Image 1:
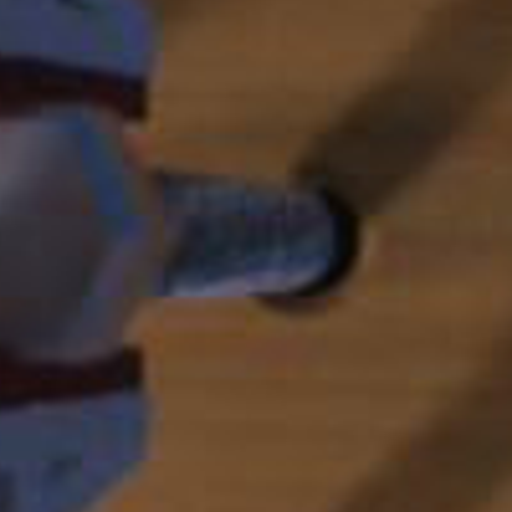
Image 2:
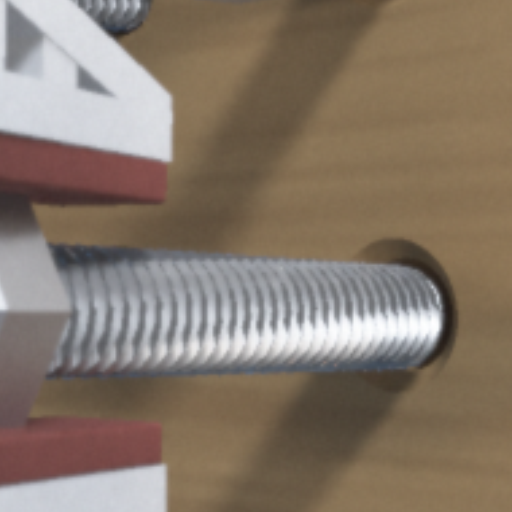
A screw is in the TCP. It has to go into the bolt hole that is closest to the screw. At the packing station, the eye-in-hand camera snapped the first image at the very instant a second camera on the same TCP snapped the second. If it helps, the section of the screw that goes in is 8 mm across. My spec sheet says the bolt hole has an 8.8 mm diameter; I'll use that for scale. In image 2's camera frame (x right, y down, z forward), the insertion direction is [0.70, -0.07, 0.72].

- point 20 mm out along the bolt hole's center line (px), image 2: [210, 333]
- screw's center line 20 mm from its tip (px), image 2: [230, 314]
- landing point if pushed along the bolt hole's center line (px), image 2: [405, 317]
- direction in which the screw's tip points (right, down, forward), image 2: [0.65, 0.00, 0.76]
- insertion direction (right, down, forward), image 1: [0.29, 0.06, 0.96]
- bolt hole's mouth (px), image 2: [393, 315]
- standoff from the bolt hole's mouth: 0.5 mm
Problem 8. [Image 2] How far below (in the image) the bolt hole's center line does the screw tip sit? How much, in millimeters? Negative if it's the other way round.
0.2
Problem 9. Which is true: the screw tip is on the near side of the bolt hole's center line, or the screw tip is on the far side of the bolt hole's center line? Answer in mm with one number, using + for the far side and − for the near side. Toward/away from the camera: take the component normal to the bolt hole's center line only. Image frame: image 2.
-1.1
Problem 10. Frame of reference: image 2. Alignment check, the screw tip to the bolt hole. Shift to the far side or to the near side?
far side
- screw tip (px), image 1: [286, 237]
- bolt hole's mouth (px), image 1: [302, 238]
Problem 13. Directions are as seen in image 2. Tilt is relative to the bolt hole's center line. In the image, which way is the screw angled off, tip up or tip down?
Tip down
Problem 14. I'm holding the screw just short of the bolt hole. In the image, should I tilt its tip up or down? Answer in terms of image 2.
Up
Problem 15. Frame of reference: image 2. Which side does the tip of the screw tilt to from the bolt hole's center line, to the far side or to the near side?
far side
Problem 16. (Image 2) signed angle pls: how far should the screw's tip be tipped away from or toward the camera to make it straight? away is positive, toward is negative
-4°
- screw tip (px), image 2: [401, 317]
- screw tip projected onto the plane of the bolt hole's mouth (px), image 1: [288, 237]
